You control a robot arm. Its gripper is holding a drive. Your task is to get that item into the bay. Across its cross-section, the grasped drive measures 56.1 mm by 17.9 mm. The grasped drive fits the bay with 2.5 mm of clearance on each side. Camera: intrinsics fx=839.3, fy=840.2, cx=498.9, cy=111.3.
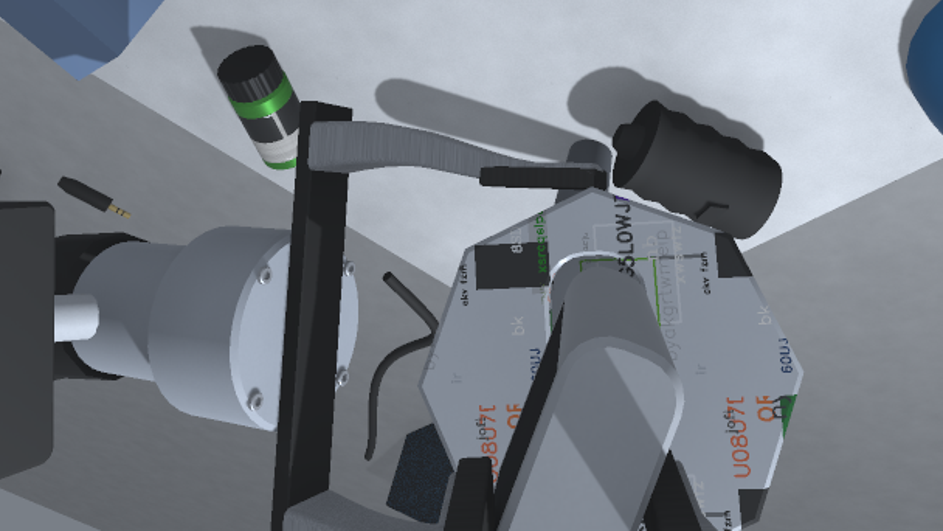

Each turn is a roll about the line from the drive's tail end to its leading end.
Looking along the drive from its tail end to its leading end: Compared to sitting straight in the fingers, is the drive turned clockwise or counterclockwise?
Clockwise
